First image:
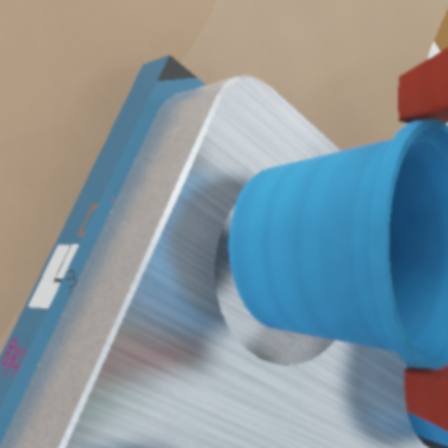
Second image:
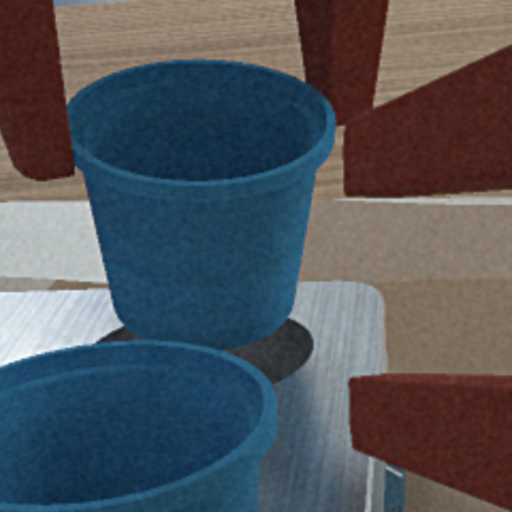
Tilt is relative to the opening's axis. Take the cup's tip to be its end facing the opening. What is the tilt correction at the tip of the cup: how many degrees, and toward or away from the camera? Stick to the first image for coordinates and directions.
14° away from the camera

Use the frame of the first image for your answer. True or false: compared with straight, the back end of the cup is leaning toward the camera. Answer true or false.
false

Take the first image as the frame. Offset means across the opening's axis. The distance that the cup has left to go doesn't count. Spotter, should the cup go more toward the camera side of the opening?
No

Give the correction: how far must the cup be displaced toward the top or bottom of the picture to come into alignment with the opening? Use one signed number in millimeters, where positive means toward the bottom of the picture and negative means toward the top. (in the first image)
+3 mm

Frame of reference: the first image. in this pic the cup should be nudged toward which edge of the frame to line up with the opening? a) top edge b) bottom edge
b
